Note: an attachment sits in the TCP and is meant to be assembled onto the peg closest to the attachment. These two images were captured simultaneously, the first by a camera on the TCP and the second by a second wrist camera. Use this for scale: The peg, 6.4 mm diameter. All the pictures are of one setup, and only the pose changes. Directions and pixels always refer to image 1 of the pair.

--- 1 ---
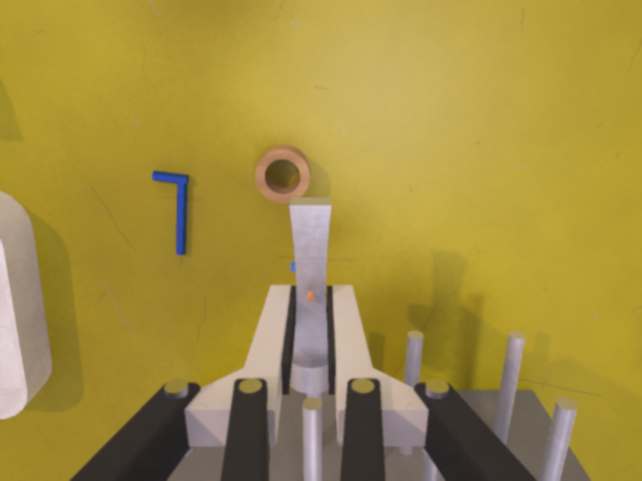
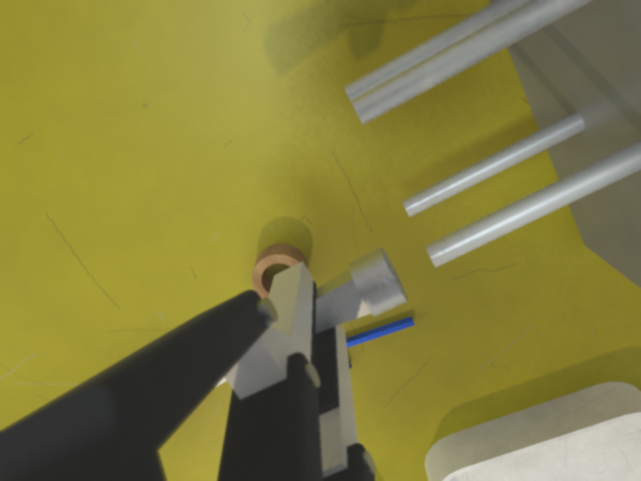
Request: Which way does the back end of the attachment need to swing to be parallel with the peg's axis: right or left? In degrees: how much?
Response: 0.0°

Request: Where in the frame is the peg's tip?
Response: (312, 403)

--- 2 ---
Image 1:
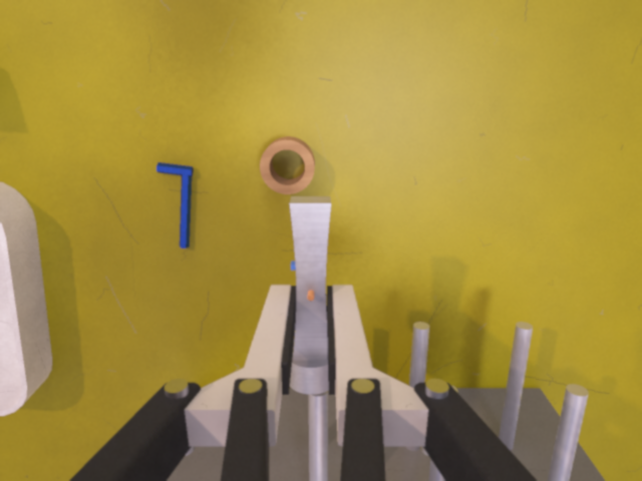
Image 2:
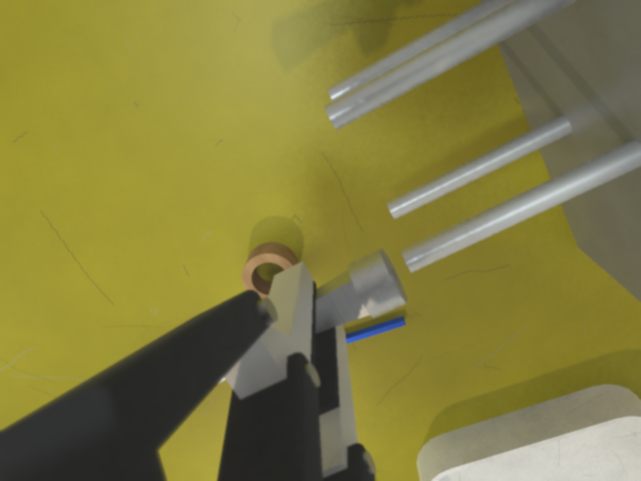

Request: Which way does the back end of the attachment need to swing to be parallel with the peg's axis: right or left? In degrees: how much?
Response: 0.0°

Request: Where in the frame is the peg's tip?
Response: (318, 390)

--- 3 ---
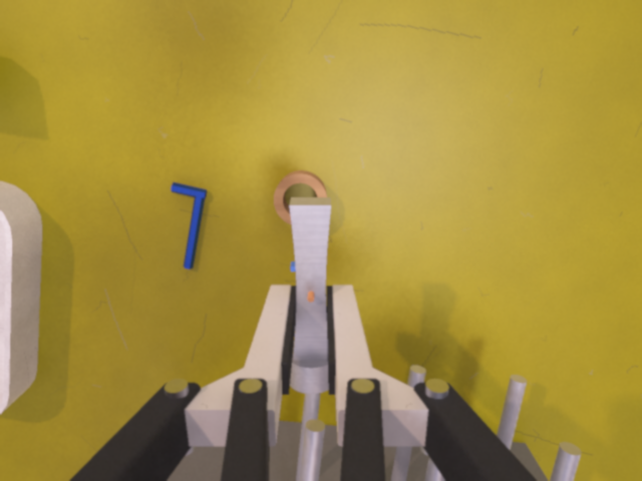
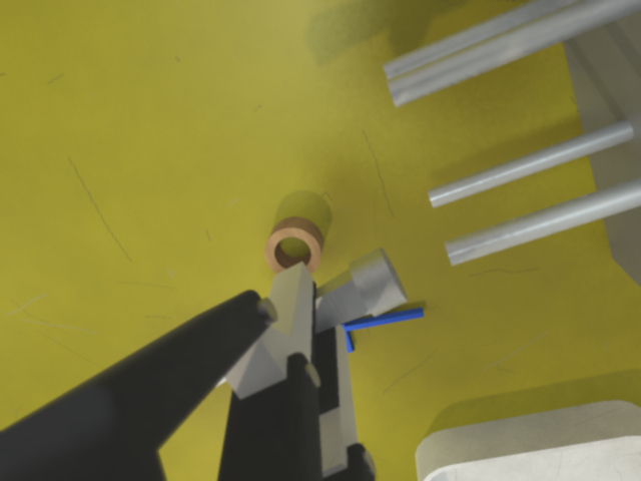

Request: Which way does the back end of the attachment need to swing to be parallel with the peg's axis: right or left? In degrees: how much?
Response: Right, 5.6°

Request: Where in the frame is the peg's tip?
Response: (315, 425)

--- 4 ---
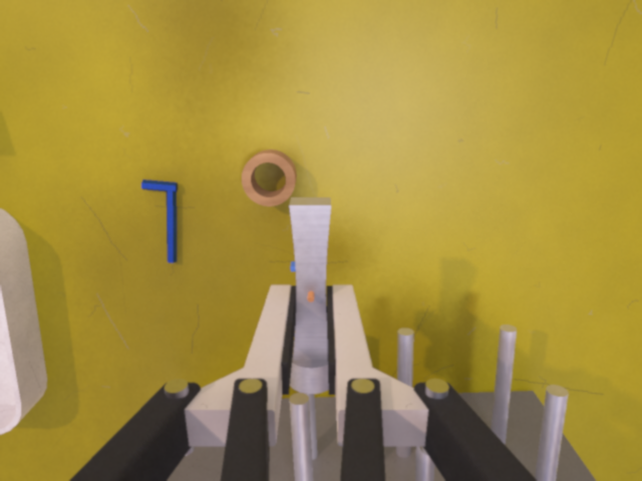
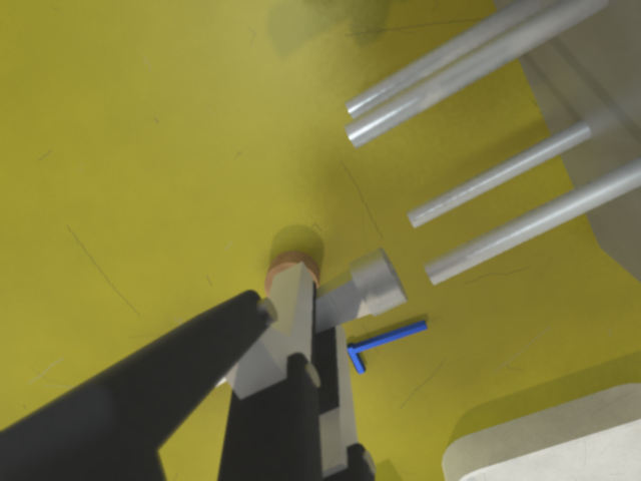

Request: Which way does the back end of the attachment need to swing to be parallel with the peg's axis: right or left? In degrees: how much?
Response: Left, 1.9°

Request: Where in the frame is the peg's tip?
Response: (299, 398)
